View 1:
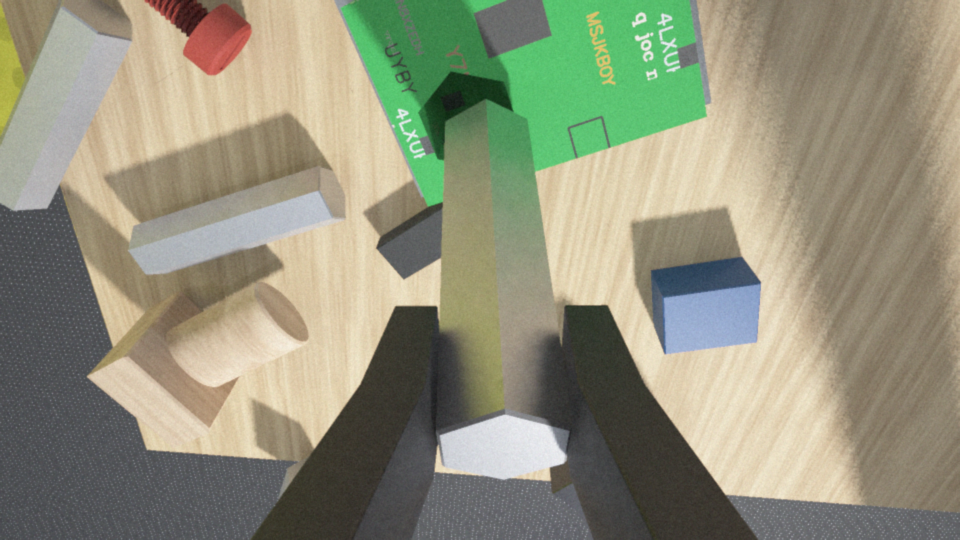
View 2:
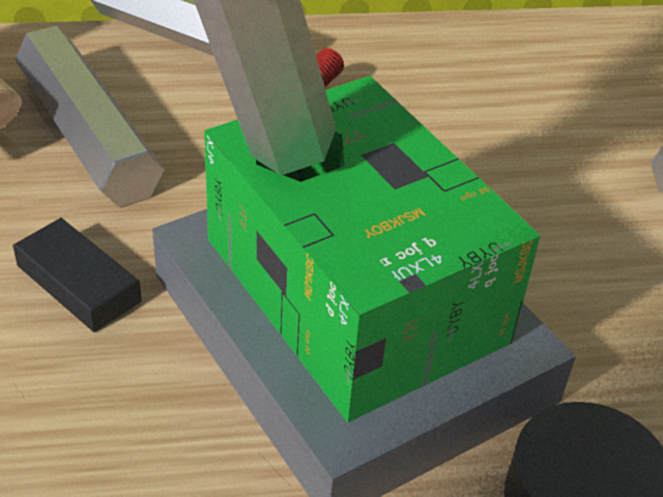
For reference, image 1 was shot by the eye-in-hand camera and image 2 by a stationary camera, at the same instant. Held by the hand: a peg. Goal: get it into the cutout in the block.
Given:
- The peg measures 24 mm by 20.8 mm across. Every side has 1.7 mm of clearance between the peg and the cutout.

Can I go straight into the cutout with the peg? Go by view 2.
No. Swing the peg's back end 14.5° to the right and 6.4° further from the camera, pivoting on its leading end. Roll it 18.3° anticlockwise, as seen from its back end. Shift the peg 1.6 mm to the right and 5.2 mm further from the camera. Then slide it straight in.
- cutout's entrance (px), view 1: [469, 121]
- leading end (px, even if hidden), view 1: [486, 139]
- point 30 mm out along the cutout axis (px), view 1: [463, 161]
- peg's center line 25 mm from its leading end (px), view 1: [490, 200]
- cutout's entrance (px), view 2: [299, 149]
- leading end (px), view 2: [294, 143]
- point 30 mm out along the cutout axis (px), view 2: [303, 58]
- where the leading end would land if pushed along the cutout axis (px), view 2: [293, 161]
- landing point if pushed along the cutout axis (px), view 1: [487, 131]
